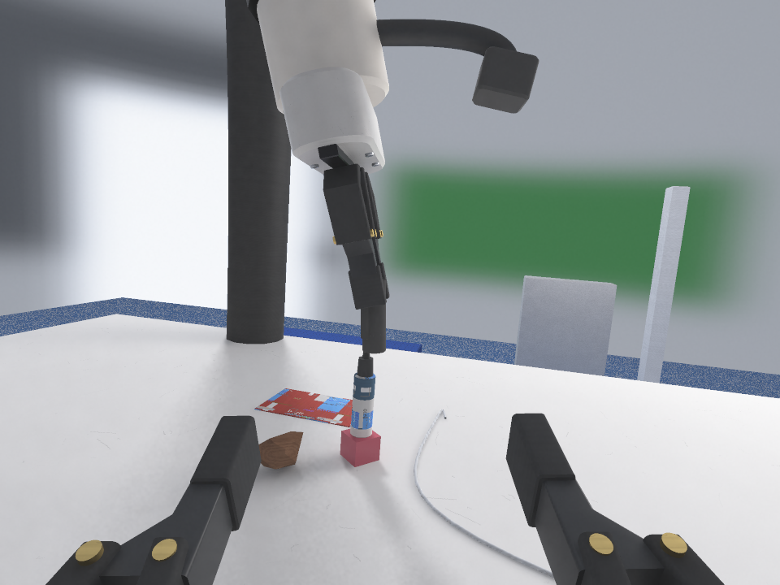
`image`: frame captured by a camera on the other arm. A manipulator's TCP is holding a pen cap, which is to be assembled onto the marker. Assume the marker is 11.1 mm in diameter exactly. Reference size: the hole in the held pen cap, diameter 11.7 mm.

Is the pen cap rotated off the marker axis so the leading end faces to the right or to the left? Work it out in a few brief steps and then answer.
Leading end at x=374, y=350
20 mm back along its center line: x=374, y=320
If it were straight, that would be at x=376, y=320
The difference has a component of 2.0 px to the left
At about 1.56 px/mm, that's 2.0 / 1.56 = 1.3 mm
Its upper end leans asin(1.3 / 20) = 4° that way, so its leading end points to the right
So: Right
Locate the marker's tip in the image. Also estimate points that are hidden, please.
x=366, y=346
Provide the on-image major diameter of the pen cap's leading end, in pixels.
23 px
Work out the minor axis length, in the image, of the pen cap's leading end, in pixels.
6 px
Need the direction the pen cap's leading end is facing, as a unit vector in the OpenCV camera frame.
[-0.01, 0.99, 0.13]
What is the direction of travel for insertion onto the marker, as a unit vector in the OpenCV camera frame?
[-0.07, 0.99, 0.13]
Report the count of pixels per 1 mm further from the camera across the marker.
0.4
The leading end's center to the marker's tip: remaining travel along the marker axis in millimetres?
0.6 mm
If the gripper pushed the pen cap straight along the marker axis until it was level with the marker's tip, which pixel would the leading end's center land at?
x=374, y=351
